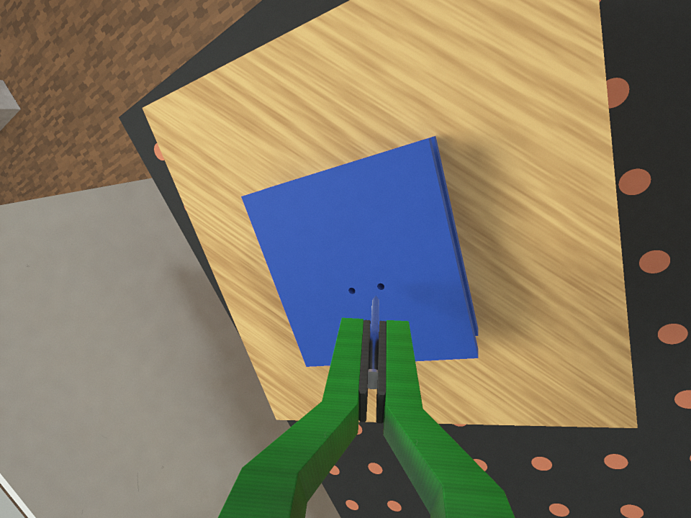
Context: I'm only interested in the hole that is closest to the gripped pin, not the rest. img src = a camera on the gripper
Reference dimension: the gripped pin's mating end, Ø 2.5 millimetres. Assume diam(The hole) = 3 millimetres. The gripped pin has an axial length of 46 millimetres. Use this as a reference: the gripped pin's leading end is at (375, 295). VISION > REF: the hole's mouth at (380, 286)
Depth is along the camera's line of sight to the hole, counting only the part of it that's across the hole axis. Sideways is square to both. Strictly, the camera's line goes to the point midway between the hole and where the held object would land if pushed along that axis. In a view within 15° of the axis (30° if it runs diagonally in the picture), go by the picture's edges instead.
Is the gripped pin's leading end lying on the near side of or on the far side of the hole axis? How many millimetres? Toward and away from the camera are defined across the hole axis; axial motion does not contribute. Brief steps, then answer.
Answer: Leading end at (375, 295), hole at (380, 286)
Gap along the axis ≈ 8.9 mm
Pushed straight in, it lands at (381, 285)
Its miss has a component of 1.1 px to the near side
Scale that way ≈ 2.21 px/mm
Offset = 1.1 / 2.21 = 0.5 mm
Answer: Near side, 0.5 mm

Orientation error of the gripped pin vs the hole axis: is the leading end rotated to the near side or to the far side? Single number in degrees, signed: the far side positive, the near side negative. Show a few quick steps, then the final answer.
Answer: Leading end at (375, 295)
30 mm back along its center line: (374, 342)
If it were straight, that would be at (349, 341)
The difference has a component of 9.2 px to the near side
At about 2.71 px/mm, that's 9.2 / 2.71 = 3.4 mm
Its tail end leans asin(3.4 / 30) = 7° that way, so its leading end points to the far side
Answer: 7

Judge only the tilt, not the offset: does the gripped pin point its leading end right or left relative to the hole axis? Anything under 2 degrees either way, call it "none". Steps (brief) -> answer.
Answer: Leading end at (375, 295)
30 mm back along its center line: (374, 342)
If it were straight, that would be at (349, 341)
The difference has a component of 21.9 px right
At about 3.45 px/mm, that's 21.9 / 3.45 = 6.3 mm
Its tail end leans asin(6.3 / 30) = 12° that way, so its leading end points left
Answer: Left

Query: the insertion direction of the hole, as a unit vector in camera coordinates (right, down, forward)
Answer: [0.33, -0.35, 0.88]

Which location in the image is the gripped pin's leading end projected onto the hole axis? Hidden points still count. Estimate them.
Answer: (375, 296)
